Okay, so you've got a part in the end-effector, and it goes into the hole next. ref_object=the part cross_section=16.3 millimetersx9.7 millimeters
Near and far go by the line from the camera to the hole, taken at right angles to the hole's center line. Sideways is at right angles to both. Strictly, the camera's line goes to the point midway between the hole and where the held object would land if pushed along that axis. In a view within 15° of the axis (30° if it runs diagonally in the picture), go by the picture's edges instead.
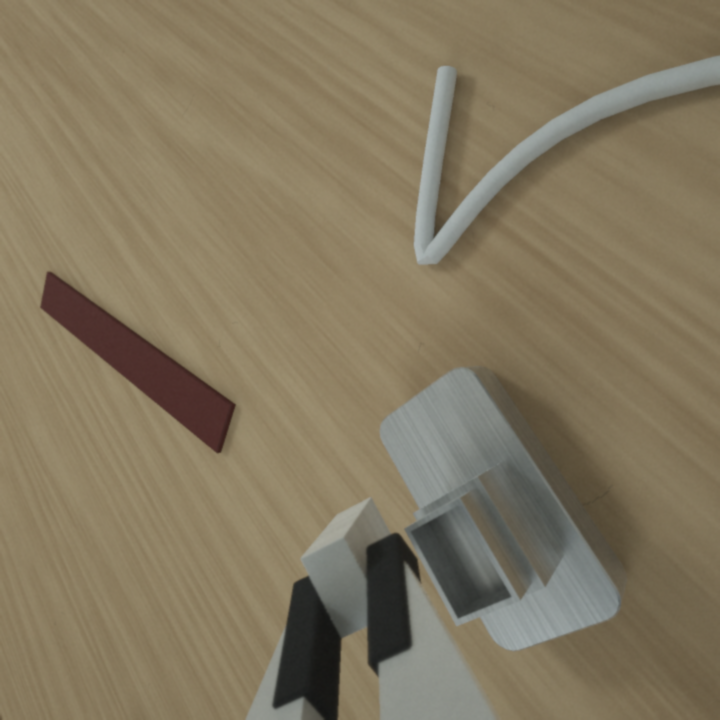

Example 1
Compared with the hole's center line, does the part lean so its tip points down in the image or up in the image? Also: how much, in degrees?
Up, 13.0°
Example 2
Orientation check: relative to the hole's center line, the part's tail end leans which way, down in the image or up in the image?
Down
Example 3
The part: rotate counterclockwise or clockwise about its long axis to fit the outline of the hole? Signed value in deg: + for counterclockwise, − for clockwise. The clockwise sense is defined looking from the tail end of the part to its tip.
+4.8
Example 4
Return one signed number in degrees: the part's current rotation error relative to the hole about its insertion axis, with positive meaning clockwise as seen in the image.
4.8
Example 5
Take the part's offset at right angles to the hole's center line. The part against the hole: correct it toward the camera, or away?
toward the camera
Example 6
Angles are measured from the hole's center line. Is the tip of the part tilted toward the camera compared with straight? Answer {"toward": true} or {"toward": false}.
{"toward": false}
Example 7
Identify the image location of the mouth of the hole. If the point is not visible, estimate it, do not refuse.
[458, 562]
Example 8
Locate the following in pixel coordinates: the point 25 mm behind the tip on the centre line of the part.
[345, 581]
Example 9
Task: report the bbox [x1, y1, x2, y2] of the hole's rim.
[410, 505, 512, 618]
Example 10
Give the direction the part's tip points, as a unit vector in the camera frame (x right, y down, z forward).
[0.21, 0.01, 0.98]
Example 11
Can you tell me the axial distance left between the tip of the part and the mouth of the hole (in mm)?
7.0 mm
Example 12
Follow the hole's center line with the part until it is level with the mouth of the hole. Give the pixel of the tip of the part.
[385, 527]
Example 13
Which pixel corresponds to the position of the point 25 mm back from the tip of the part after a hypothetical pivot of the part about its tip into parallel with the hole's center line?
[302, 576]
